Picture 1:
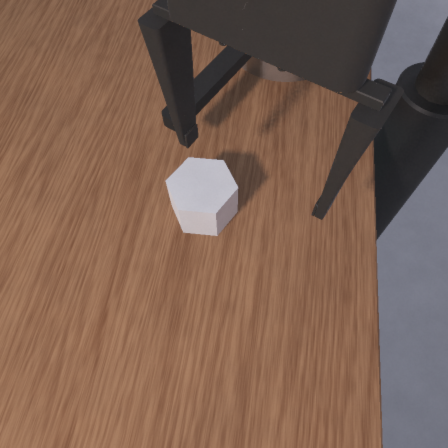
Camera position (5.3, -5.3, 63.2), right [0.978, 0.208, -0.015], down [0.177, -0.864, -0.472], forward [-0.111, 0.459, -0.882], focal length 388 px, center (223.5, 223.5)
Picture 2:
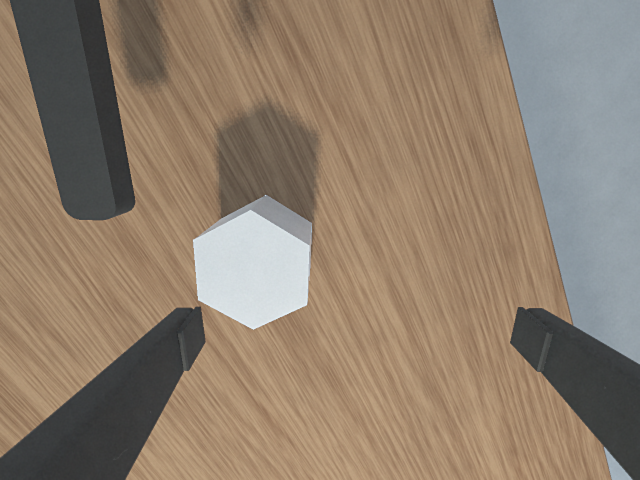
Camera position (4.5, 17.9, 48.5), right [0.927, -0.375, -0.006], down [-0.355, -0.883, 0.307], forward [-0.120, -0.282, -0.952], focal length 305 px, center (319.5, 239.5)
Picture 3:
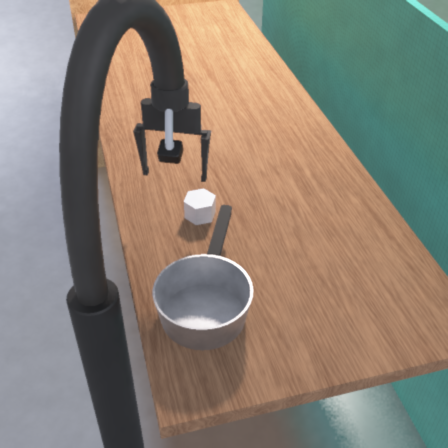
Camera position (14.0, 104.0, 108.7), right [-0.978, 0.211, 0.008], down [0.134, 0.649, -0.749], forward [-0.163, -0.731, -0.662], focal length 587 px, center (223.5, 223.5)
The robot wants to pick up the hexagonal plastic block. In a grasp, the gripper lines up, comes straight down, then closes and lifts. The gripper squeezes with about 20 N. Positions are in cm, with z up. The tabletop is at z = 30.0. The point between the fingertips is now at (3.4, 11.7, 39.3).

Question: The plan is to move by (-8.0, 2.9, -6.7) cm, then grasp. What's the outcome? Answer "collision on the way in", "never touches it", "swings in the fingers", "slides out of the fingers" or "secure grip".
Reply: collision on the way in
